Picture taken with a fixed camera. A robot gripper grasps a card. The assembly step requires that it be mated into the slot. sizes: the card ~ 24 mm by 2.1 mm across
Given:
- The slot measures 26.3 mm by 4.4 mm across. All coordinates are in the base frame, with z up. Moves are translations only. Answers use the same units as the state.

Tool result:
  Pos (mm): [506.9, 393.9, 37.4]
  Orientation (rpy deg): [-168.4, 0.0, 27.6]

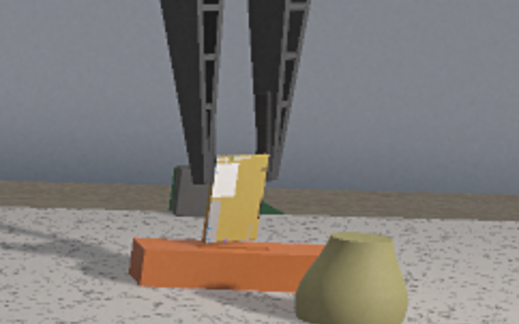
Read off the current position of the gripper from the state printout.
[506.9, 393.9, 37.4]

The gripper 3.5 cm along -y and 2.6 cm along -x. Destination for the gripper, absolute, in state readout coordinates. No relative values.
[480.9, 358.9, 37.4]

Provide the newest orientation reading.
[-168.4, 0.0, 27.6]
